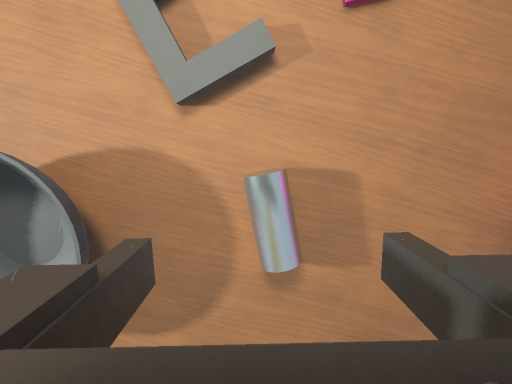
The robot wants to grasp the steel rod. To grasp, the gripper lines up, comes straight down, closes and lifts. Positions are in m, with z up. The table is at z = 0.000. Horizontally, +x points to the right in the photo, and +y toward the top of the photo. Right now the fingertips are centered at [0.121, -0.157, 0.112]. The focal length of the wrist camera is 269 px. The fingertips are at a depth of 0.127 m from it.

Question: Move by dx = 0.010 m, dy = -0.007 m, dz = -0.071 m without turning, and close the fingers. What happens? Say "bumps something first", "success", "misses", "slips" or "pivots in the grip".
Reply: misses

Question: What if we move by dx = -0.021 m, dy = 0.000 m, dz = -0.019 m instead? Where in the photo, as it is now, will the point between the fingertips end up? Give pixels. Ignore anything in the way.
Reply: [227, 242]

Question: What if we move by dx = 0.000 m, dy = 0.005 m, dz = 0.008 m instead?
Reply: [268, 254]
